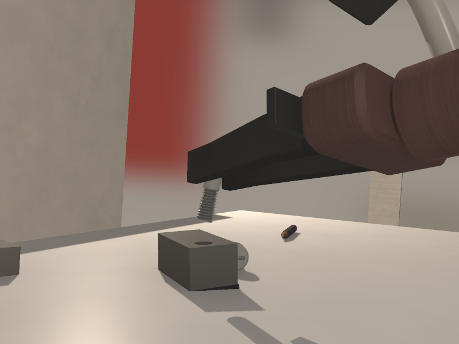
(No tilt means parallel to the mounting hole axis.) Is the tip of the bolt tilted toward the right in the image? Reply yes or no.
no

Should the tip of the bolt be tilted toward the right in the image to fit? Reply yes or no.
yes
